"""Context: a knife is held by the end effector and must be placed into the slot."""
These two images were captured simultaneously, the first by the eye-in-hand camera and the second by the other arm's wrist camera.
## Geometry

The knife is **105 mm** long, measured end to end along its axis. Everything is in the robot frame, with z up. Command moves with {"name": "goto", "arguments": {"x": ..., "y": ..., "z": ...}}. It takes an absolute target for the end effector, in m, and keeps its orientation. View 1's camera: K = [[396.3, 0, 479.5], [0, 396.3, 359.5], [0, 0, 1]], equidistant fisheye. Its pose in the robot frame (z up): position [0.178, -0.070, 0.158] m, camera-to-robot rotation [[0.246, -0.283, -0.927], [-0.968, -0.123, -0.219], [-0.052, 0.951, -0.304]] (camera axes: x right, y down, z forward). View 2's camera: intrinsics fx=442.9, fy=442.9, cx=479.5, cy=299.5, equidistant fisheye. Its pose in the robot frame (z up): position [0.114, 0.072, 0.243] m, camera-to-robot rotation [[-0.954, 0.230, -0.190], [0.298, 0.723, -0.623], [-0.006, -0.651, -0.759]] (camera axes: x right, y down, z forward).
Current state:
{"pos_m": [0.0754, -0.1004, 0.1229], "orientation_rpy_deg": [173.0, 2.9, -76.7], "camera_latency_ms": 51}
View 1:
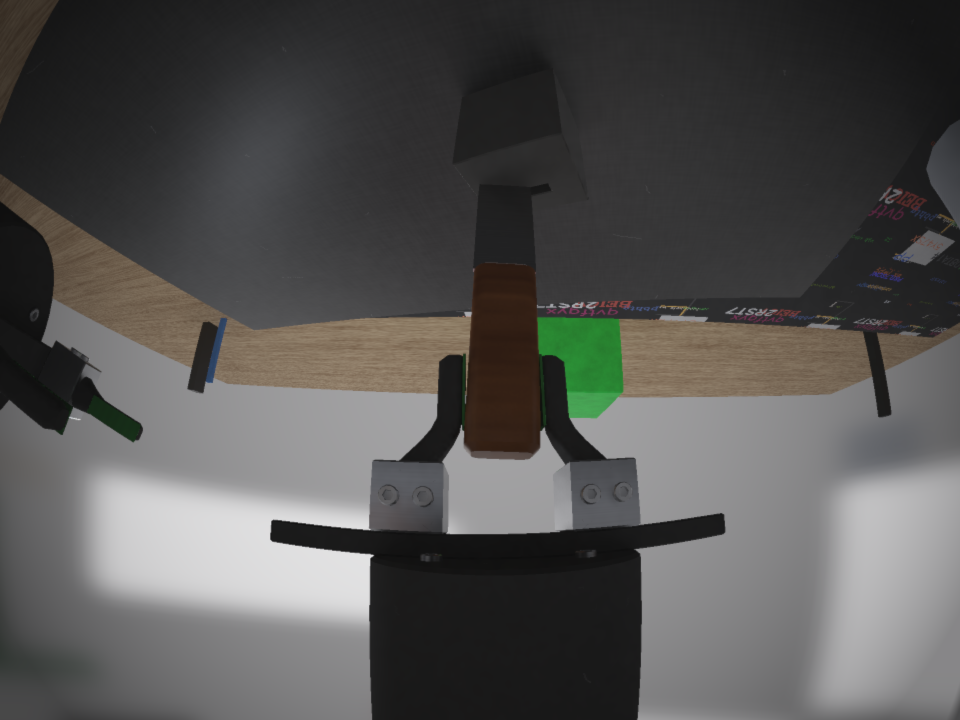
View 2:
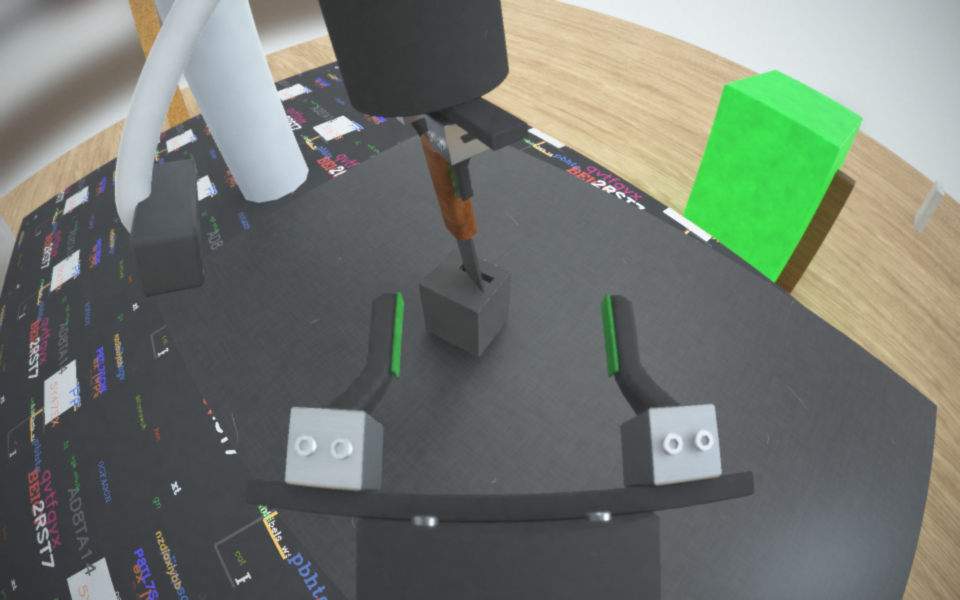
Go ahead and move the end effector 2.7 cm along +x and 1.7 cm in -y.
{"name": "goto", "arguments": {"x": 0.1024, "y": -0.1174, "z": 0.1229}}

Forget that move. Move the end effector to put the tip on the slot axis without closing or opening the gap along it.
{"name": "goto", "arguments": {"x": 0.0726, "y": -0.1088, "z": 0.1229}}
